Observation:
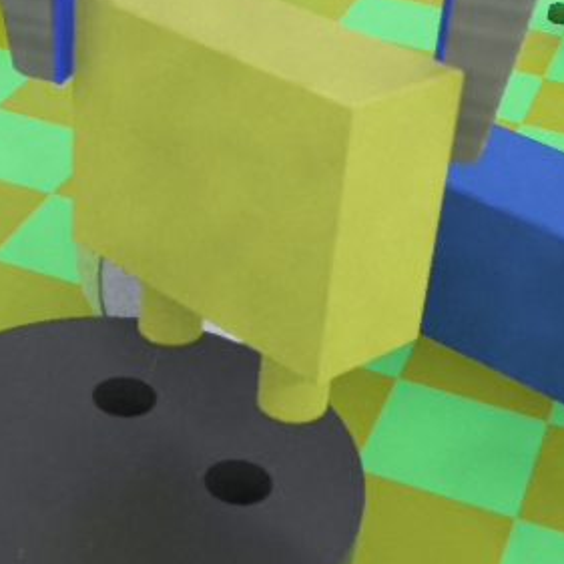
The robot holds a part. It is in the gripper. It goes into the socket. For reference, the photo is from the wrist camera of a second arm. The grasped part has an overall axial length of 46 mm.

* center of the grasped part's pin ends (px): (228, 367)
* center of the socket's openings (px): (179, 438)
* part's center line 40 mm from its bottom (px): (254, 79)
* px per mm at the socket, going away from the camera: 4.5
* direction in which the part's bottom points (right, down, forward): [-0.05, 0.81, 0.58]
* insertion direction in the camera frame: [-0.07, 0.75, 0.66]
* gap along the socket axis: 14.1 mm
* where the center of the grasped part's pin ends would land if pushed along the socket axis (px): (219, 447)

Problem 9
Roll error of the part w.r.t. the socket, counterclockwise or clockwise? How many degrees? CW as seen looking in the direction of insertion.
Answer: clockwise, 1°

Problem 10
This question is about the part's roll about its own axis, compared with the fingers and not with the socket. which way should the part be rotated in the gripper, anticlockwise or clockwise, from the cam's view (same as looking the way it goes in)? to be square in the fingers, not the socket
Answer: anticlockwise

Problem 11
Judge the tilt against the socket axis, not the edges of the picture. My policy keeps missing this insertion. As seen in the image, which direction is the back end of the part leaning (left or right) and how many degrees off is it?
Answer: Left, 2 degrees

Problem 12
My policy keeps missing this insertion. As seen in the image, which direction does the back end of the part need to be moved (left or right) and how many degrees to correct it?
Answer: Right, 2 degrees

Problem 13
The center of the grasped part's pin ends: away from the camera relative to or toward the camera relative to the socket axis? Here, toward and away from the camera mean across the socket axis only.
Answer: toward

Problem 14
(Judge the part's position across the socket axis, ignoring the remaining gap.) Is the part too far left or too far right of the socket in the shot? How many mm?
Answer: Right, 5.7 mm

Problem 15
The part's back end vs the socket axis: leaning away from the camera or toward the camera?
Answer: away
